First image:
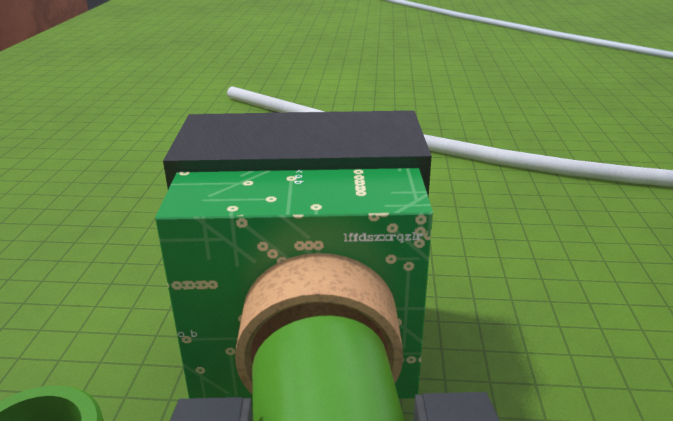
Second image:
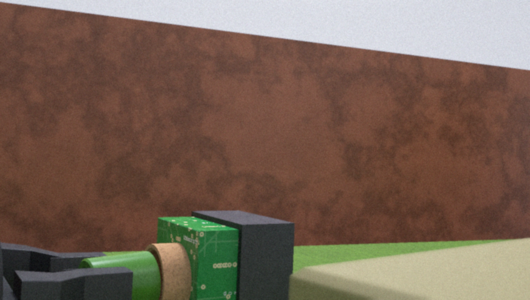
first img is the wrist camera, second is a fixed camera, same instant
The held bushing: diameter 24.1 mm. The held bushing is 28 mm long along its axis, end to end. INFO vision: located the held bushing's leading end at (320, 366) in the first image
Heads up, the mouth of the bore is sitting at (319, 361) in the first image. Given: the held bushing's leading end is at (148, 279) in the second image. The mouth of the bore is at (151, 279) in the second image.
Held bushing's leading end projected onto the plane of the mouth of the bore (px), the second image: (151, 278)

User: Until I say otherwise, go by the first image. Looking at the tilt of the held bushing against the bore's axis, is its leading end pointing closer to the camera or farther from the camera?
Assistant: Closer

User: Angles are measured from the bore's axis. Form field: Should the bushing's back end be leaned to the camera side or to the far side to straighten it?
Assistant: The back end should be leaned 2.5° to the camera side.
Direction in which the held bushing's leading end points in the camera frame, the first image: [-0.13, -0.53, 0.84]

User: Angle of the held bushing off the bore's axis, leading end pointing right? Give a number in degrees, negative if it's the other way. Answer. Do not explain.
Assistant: -6.2
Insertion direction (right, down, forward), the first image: [-0.02, -0.50, 0.87]
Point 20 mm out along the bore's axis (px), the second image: (106, 282)
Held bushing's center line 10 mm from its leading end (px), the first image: (326, 412)
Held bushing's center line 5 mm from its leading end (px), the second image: (137, 280)

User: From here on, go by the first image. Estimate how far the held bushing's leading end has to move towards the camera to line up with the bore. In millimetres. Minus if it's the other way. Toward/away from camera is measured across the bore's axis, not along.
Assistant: -0.2
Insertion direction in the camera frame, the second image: [0.87, 0.04, 0.50]
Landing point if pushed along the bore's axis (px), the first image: (320, 360)
